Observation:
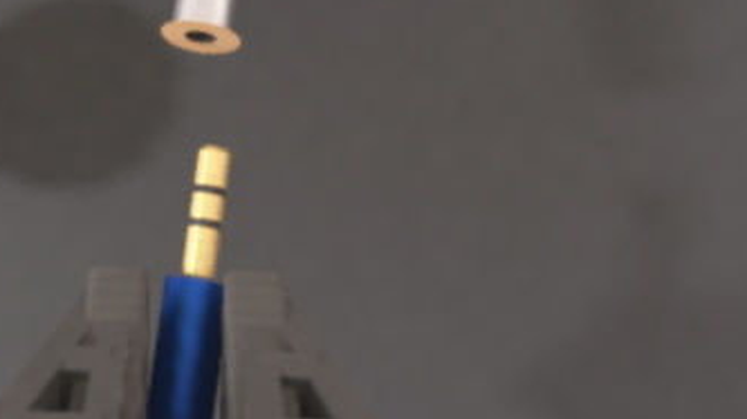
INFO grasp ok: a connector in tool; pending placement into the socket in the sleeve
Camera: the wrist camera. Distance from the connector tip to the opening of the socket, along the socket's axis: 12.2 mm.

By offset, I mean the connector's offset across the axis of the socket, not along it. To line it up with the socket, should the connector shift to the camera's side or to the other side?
the camera's side

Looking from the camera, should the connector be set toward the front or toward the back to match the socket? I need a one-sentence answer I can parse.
It should be set toward the front.
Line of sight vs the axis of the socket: 68°
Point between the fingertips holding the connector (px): (185,338)
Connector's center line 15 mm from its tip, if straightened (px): (195,289)
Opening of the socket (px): (200,36)
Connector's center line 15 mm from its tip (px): (196,291)

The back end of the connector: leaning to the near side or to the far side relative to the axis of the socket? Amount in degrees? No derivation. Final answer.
6° to the far side

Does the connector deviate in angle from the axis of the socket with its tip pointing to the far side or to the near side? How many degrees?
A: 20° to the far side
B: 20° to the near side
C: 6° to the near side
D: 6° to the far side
C
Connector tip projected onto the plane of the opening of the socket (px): (230,47)
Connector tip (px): (215,148)
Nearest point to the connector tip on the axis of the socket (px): (184,138)
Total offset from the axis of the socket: 4.0 mm
